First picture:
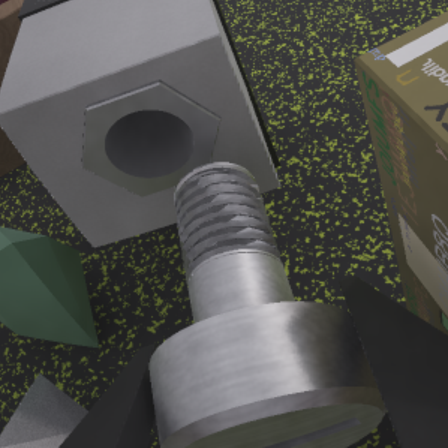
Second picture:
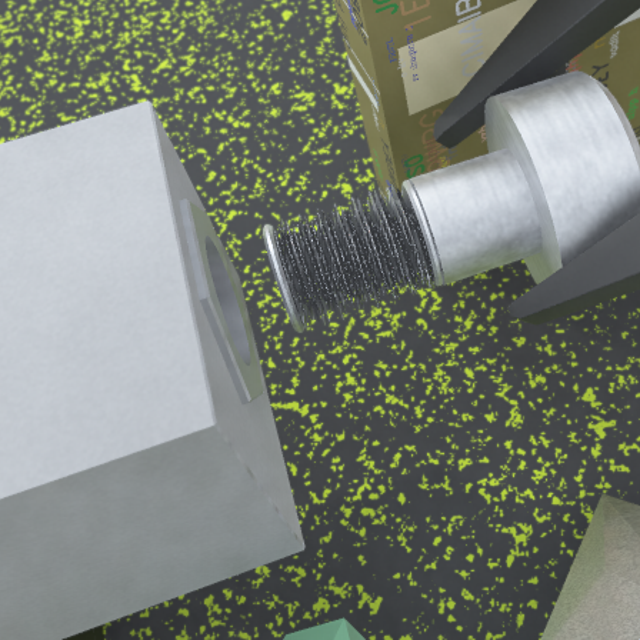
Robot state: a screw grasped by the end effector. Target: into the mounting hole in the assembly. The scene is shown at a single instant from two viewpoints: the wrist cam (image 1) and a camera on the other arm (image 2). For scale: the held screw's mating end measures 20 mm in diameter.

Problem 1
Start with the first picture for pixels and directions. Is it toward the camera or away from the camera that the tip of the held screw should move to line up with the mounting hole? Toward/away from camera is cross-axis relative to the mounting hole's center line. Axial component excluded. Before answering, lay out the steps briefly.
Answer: The first picture: tip at [215, 191], mounting hole at [149, 145]
The second picture: tip at [279, 279], mounting hole at [228, 300]
Let g be the gap along the axis, d the offset away from the first picture's camera, and s the offset to the right in the first picture
s ≈ 13.2 mm
In the first picture it looks 11.8 mm out along the axis: 0.66 g + 0.75 d - 0.06 s = 11.8
In the second picture it looks 9.0 mm out along the axis: 0.99 g + 0.08 d + 0.09 s = 9.0
Solving: g = 7.0 mm, d = 10.6 mm
Final answer: Toward

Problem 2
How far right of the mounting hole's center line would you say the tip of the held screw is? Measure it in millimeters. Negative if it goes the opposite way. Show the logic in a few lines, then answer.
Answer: Tip at [215, 191], mounting hole at [149, 145]
Gap along the axis ≈ 7.0 mm
Pushed straight in, it lands at [210, 170]
Its miss has a component of 56.4 px right
Scale that way ≈ 4.27 px/mm
Offset = 56.4 / 4.27 = 13.2 mm
Final answer: 13.2
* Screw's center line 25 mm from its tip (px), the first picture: [235, 277]
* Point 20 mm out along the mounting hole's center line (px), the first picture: [156, 210]
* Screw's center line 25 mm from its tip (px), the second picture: [419, 234]
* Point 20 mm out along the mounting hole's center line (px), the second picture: [355, 259]
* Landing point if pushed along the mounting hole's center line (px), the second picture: [239, 292]
